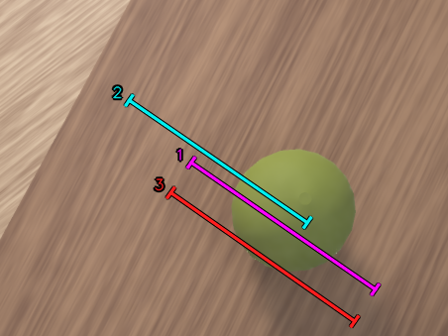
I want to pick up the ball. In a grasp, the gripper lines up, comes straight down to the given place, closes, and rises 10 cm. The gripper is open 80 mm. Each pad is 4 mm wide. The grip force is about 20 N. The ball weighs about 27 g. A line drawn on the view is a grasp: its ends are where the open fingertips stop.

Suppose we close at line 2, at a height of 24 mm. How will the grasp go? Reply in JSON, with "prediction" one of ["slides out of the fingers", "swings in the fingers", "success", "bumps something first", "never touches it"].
{"prediction": "bumps something first"}
